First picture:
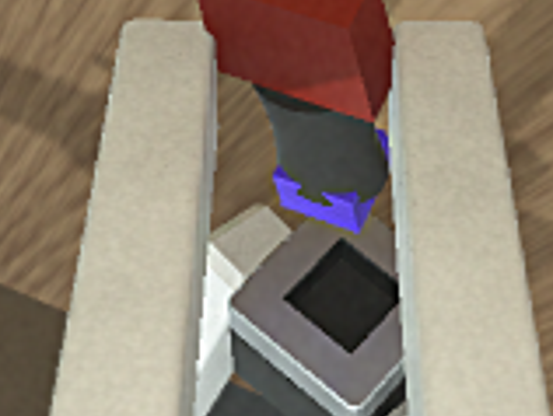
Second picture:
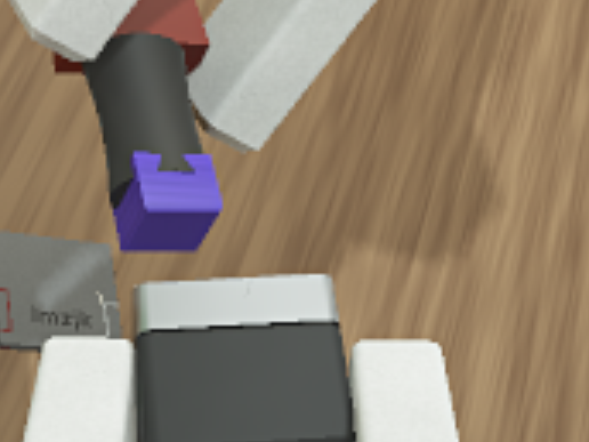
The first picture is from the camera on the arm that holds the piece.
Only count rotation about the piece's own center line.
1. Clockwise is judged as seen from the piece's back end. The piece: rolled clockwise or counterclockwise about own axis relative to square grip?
Clockwise
